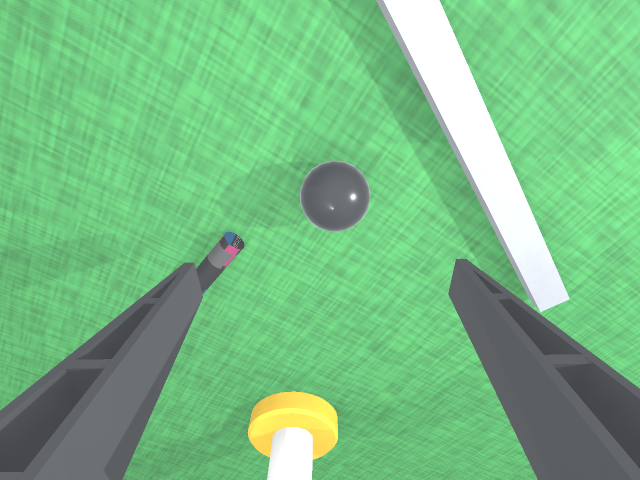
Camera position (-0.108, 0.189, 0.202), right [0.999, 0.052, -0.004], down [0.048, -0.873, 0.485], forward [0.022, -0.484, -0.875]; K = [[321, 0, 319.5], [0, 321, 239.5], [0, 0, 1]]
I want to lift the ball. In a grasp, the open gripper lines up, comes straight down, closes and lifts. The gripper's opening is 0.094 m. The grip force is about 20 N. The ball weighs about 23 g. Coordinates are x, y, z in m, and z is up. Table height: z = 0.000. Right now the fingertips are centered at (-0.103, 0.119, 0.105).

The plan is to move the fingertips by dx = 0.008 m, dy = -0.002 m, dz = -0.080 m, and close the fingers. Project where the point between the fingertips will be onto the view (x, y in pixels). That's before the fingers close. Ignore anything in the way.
(337, 201)

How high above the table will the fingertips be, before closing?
0.025 m

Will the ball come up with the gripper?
Yes
